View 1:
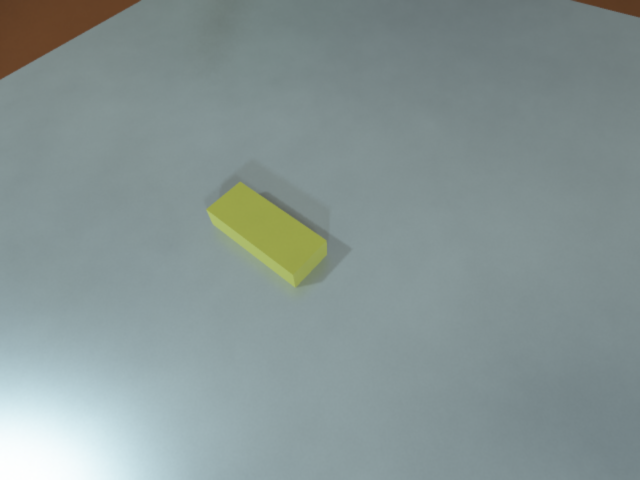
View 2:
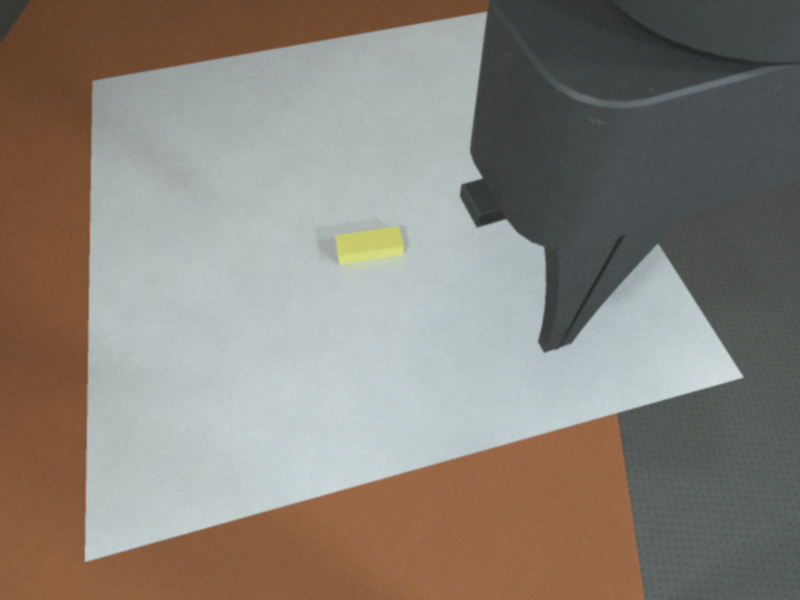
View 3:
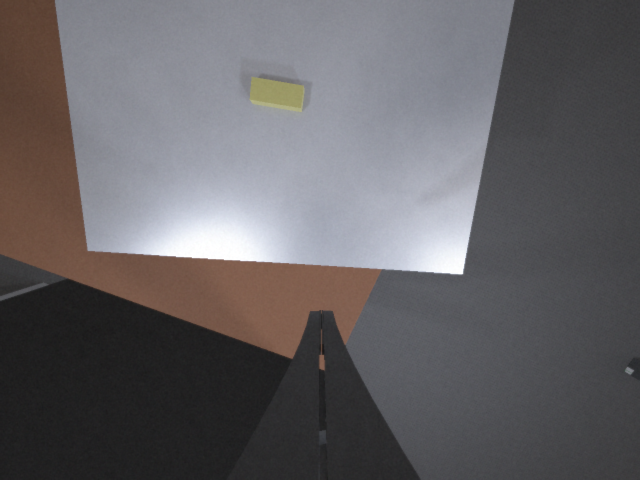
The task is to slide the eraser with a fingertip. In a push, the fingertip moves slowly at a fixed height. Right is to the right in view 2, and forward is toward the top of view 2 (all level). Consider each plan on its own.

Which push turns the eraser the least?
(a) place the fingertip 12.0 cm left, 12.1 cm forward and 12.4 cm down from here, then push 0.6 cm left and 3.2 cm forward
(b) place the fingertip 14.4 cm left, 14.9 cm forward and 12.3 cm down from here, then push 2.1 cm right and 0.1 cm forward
(b)

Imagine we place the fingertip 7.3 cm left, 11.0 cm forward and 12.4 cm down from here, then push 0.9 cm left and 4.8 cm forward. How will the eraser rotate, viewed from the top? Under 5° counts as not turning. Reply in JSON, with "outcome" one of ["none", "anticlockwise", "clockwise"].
{"outcome": "anticlockwise"}

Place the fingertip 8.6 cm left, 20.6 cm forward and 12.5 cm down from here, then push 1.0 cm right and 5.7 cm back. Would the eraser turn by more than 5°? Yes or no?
Yes

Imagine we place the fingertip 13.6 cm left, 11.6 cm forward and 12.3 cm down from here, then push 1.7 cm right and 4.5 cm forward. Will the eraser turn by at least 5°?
Yes

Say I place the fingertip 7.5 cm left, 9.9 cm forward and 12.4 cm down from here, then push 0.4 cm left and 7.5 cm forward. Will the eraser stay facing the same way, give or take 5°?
No.

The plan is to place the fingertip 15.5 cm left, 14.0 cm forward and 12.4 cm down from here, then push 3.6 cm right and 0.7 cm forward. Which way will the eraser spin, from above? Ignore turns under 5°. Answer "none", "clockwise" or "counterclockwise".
none

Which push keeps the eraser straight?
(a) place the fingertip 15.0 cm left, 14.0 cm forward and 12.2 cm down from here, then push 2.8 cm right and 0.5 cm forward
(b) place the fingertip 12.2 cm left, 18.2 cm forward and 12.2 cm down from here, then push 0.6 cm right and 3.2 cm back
(a)

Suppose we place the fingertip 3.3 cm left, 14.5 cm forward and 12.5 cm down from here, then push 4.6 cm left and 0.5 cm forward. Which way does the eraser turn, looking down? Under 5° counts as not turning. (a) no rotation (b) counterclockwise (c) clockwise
a
